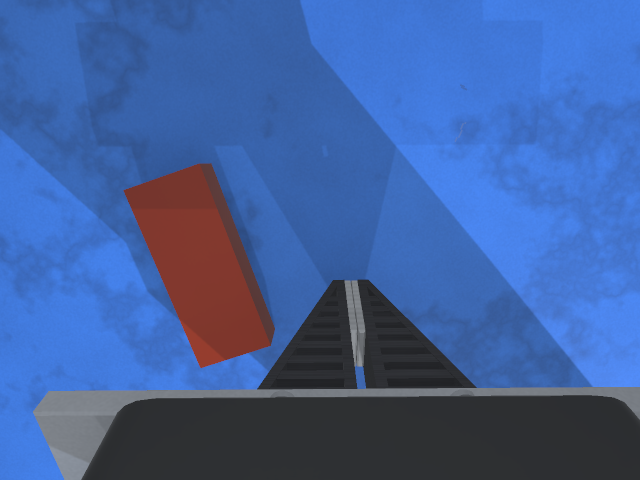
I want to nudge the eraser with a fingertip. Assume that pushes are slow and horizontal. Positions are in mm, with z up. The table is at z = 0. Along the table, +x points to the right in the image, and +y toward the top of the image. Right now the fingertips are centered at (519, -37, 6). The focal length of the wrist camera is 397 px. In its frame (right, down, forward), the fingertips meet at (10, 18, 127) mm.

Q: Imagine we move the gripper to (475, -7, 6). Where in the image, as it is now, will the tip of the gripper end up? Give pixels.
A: (207, 202)

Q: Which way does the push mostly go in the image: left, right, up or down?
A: left

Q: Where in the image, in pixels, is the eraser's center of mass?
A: (205, 265)

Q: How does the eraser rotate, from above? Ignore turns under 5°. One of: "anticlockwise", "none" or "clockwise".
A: anticlockwise
